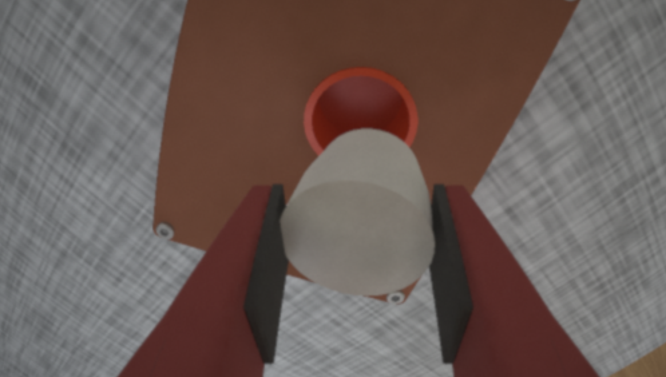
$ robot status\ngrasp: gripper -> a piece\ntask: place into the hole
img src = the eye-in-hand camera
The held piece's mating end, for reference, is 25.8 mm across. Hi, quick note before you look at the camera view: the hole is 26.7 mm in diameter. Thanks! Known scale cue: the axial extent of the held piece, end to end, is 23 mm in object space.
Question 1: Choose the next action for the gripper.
Tilt the piece's back end 8° right and 5° towards the camera, pivoting on its leading end. Move the piece 1.8 mm left and 0.8 mm towards the camera. Then slide it straight in.

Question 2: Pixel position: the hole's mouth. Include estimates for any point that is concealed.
x=360, y=122

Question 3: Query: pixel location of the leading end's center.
x=369, y=172

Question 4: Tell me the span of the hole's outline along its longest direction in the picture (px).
98

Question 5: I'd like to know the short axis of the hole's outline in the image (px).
90

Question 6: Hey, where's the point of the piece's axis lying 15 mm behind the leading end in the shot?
x=360, y=216

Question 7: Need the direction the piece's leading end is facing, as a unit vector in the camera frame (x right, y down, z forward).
[0.13, -0.68, 0.72]

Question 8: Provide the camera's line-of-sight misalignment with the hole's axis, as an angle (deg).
22

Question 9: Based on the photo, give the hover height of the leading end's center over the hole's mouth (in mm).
27.0

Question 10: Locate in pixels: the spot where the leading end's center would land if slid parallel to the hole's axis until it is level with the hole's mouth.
x=367, y=125
